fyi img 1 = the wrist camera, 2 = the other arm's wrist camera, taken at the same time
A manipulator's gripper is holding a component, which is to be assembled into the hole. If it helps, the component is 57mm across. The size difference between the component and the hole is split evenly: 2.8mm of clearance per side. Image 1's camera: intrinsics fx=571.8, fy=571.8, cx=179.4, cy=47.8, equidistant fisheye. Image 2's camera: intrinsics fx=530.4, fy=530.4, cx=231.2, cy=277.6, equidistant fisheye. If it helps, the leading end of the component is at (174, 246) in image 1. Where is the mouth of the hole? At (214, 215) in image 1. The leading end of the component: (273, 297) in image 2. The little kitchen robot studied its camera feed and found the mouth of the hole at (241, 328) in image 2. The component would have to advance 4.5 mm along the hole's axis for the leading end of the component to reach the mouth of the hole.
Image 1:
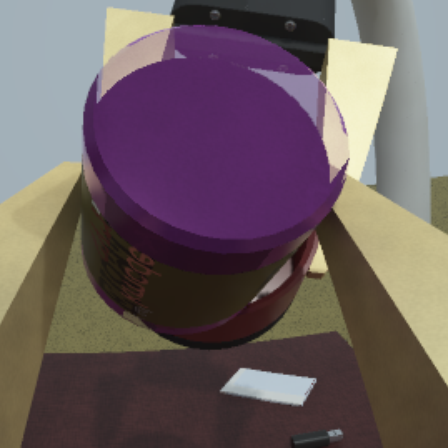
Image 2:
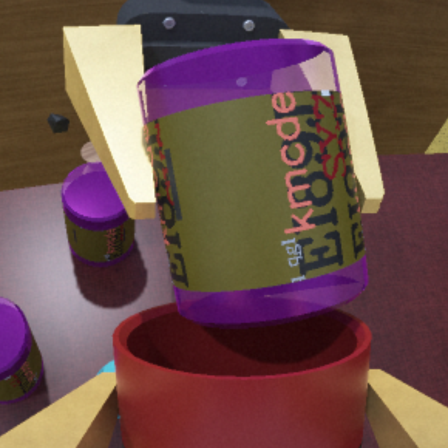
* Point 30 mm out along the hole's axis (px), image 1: (219, 166)
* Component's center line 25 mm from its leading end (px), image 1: (188, 212)
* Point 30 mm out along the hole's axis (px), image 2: (241, 217)
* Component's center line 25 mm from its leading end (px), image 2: (260, 214)
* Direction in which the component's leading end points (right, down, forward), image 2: [0.17, 0.96, 0.21]
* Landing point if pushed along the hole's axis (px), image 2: (273, 312)
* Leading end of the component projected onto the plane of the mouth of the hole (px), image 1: (175, 252)

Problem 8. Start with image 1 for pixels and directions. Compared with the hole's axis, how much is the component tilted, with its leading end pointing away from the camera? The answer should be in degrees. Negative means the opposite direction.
2.0

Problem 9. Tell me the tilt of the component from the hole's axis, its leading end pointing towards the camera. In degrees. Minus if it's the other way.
-2.0

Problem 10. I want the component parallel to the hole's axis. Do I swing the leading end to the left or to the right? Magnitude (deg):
9.2° right

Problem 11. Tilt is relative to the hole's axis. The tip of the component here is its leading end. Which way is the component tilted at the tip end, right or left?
Left

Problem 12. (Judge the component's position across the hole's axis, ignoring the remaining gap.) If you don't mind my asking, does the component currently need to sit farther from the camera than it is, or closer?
farther

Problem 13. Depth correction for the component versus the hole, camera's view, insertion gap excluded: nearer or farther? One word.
farther

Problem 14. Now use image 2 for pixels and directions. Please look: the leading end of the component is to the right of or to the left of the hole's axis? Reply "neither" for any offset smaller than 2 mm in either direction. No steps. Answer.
Right

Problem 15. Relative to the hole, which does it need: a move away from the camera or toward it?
toward

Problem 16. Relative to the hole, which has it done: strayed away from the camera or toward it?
away
